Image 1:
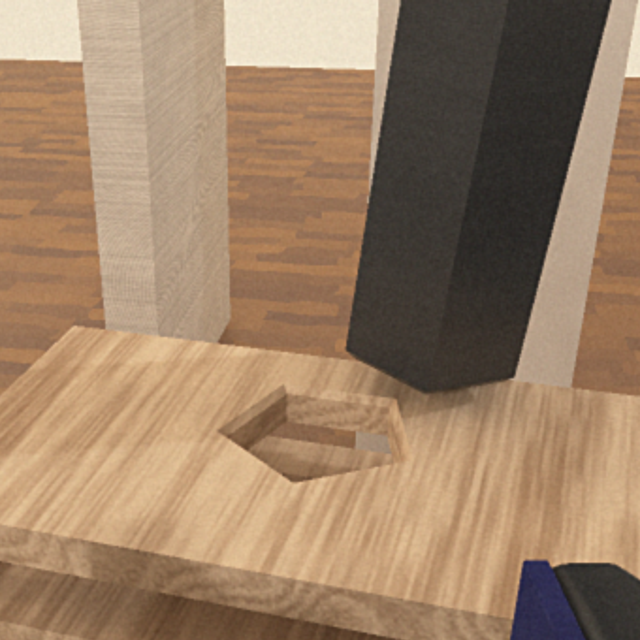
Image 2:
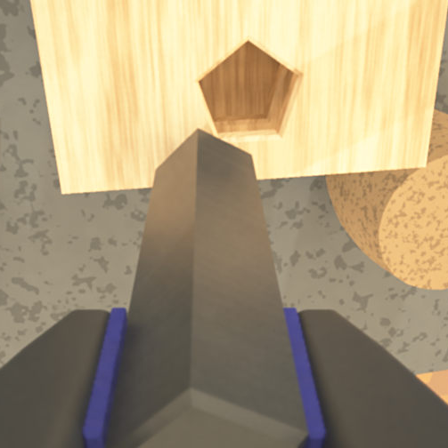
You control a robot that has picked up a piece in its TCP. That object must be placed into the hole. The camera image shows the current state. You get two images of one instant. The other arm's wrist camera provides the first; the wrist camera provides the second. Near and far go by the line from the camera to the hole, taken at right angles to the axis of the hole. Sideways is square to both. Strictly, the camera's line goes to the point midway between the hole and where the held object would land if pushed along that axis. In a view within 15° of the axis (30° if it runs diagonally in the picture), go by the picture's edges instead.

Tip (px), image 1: [428, 359]
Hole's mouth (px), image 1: [320, 429]
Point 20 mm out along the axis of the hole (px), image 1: [324, 287]
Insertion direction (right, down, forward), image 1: [0.02, 0.85, 0.53]
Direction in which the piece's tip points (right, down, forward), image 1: [-0.08, 0.84, 0.54]
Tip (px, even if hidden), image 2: [206, 174]
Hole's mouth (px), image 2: [249, 95]
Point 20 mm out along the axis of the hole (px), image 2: [265, 118]
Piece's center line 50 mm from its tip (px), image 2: [206, 283]
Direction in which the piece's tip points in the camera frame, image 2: [0.00, -0.49, 0.87]
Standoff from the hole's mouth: 3.4 mm
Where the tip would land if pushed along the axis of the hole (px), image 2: [204, 169]
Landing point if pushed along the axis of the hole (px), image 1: [426, 381]
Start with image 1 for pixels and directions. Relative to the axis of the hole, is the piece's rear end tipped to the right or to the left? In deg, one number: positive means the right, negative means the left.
6
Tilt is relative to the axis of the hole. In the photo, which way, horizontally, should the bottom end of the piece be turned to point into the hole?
Right
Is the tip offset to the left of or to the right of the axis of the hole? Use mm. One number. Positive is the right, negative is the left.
14.1
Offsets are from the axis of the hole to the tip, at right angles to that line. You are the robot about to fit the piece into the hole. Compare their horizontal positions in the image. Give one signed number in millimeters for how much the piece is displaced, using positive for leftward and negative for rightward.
-14.1 mm
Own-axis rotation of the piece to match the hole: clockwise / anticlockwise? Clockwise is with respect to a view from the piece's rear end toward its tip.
Clockwise
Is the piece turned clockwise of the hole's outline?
No.
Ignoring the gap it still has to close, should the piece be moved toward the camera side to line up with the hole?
Yes
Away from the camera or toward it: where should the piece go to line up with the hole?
Toward it
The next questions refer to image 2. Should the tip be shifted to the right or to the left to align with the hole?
Right
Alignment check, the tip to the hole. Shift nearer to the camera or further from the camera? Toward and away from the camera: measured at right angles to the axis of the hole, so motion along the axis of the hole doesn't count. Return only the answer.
Nearer
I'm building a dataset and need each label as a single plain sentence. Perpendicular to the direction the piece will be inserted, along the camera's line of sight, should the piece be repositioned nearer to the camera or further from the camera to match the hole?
It should be repositioned nearer to the camera.
